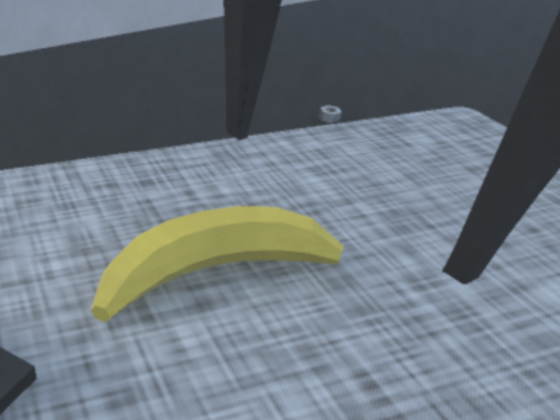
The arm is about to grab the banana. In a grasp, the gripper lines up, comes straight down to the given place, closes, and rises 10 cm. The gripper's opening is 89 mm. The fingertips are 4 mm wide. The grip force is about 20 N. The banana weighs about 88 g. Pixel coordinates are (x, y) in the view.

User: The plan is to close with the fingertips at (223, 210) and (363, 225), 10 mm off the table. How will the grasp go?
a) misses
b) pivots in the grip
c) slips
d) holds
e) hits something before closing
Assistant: a
